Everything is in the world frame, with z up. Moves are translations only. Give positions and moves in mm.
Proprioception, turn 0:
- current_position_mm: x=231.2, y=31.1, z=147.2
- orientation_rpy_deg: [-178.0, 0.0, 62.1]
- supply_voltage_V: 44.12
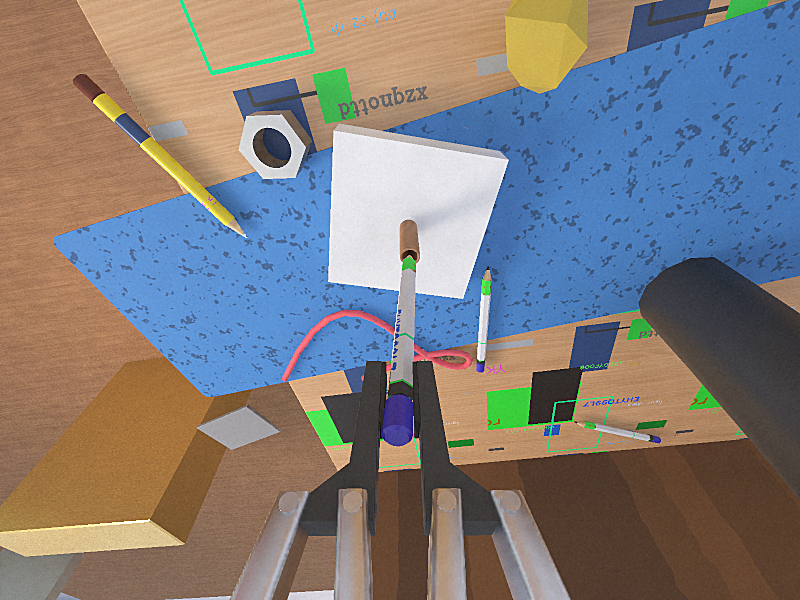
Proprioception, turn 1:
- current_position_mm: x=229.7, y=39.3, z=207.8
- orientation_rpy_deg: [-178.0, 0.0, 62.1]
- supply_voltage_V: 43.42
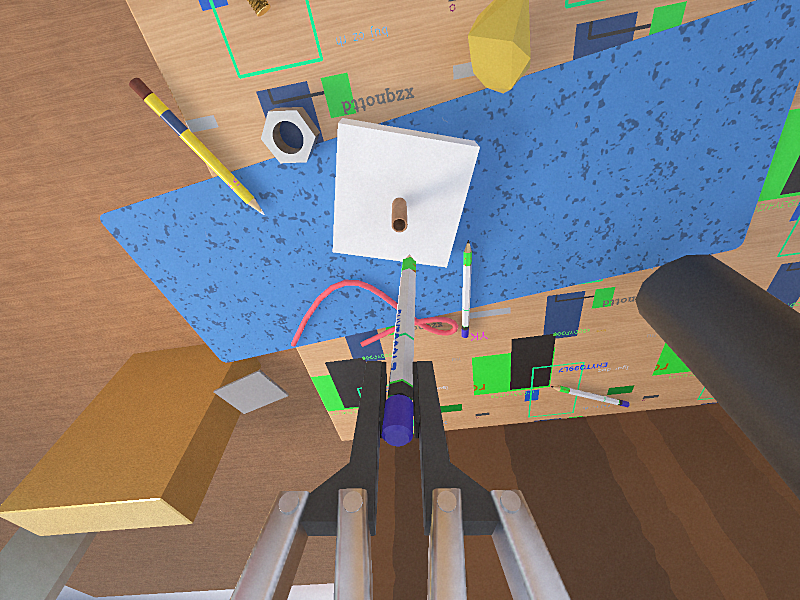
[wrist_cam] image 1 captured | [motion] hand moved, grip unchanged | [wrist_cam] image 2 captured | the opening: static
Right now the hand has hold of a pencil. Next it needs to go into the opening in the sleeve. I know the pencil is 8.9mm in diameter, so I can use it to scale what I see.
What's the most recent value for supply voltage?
43.42 V
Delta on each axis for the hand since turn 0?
x=-1.5, y=8.2, z=60.6
